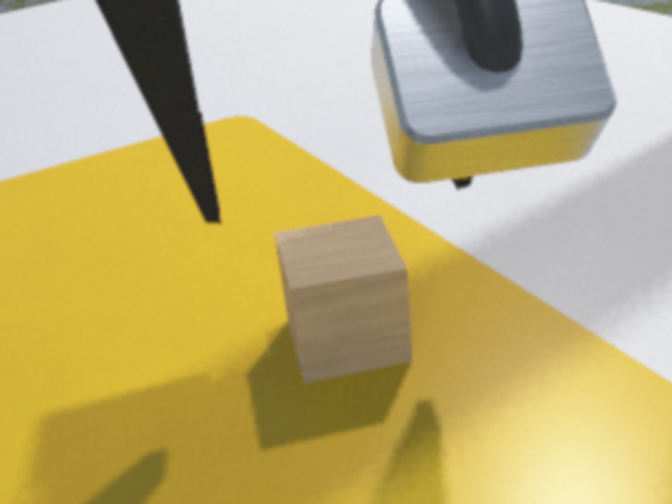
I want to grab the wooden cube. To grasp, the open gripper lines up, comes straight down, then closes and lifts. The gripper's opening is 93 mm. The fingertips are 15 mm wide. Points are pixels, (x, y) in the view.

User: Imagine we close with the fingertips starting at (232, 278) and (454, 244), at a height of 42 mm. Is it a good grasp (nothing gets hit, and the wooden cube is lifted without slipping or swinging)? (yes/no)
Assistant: yes
